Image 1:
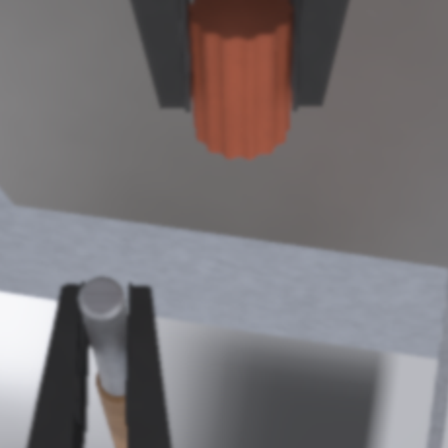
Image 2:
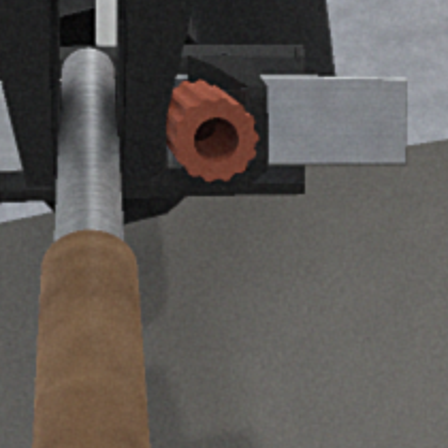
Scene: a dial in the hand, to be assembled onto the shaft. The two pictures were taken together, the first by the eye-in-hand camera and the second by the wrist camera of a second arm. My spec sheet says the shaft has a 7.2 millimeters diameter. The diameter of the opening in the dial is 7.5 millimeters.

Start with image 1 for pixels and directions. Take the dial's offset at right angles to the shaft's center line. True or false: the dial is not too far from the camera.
False
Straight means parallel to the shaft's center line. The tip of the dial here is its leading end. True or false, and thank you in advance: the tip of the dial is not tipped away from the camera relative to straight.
True
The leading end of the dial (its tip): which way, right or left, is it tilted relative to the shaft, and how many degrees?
Right, 4°
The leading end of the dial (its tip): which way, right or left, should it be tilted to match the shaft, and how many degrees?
Left, 4°
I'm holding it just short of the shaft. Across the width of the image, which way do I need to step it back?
To the left.
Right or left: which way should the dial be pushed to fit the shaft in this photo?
It should be pushed to the left.
